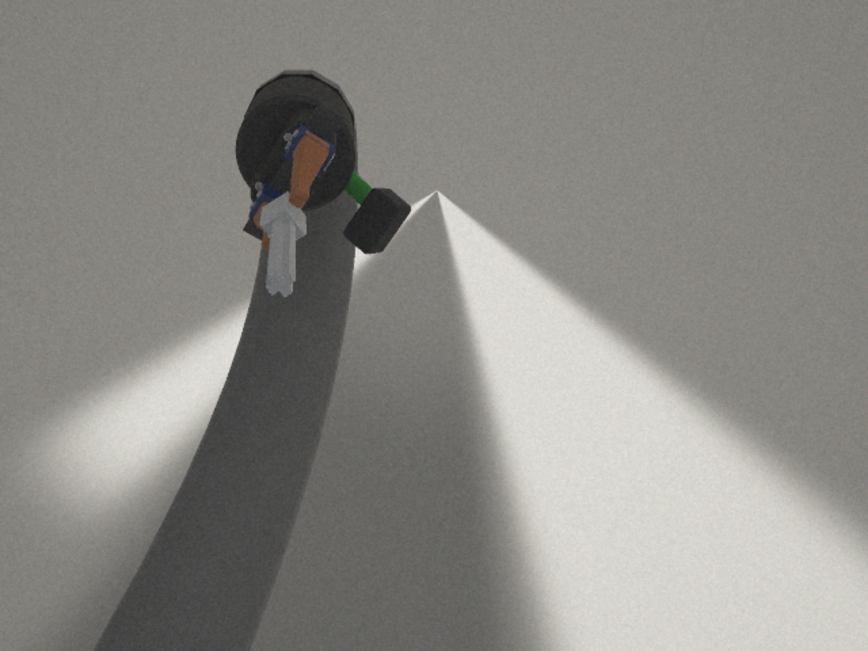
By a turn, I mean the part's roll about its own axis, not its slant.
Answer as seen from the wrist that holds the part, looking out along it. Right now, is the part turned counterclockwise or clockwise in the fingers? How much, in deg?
26 degrees counterclockwise
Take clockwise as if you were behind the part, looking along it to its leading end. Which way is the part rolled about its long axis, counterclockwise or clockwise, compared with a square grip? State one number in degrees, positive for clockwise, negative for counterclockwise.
-26
